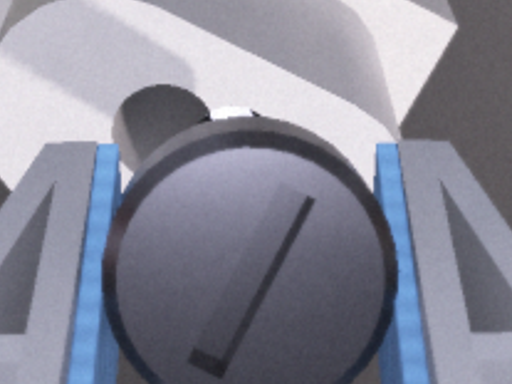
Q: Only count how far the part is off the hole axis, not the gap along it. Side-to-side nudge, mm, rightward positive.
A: -5.9 mm
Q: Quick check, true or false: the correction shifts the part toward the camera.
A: False
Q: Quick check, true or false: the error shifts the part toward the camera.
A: True
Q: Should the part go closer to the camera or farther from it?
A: Farther
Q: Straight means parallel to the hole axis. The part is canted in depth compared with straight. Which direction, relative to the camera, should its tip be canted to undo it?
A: Toward the camera
